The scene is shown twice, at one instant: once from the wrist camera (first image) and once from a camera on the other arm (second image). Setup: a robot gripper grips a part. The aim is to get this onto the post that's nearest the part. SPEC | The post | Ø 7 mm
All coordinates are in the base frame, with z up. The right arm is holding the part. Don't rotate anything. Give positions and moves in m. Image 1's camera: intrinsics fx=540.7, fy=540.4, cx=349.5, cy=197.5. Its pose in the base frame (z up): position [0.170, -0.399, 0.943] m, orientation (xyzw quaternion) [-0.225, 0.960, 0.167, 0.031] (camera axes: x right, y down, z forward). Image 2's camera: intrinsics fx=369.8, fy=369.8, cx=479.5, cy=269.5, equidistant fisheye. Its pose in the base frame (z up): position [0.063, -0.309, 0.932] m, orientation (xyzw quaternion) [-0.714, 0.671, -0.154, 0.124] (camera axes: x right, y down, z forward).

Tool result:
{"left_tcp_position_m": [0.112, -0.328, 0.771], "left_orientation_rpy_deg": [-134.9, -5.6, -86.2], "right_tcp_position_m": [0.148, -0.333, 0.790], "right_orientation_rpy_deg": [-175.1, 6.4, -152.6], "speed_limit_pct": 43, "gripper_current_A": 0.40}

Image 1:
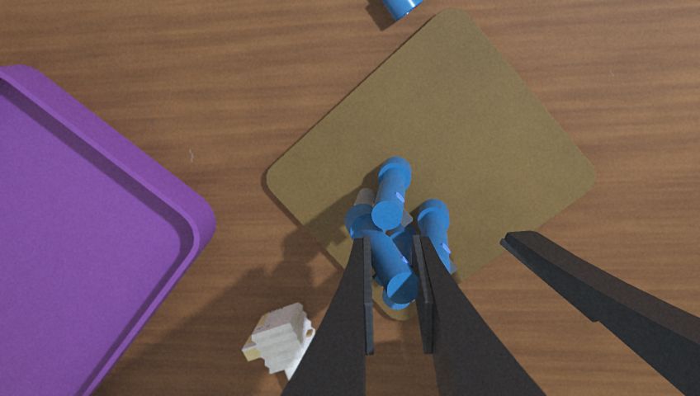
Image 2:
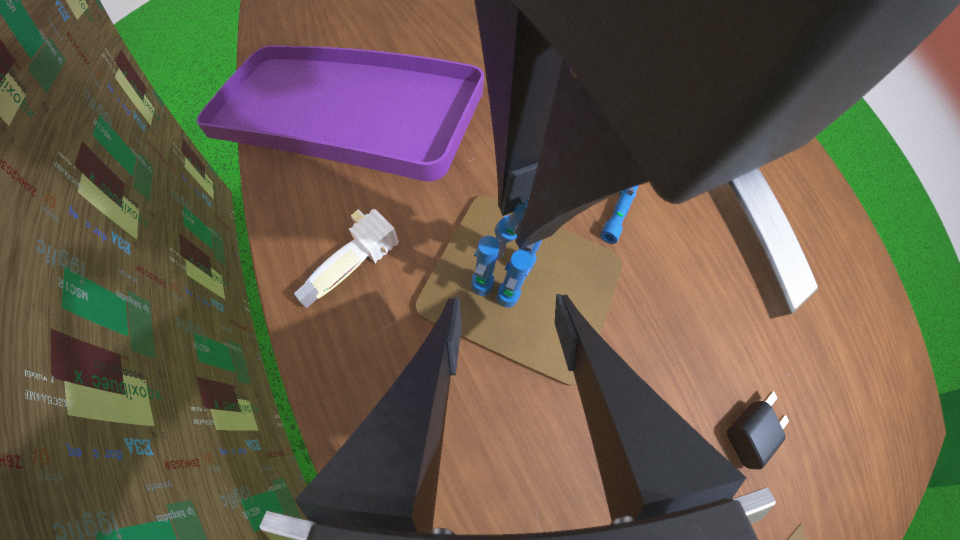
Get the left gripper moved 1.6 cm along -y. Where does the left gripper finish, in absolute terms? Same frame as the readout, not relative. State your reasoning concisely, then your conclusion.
Now at [0.112, -0.328, 0.771]
Move by [0.000, -0.016, 0.000]
x: 0.112 + 0.000 = 0.112
y: -0.328 - 0.016 = -0.344
z: 0.771 + 0.000 = 0.771
Answer: [0.112, -0.344, 0.771]
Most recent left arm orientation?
[-134.9, -5.6, -86.2]
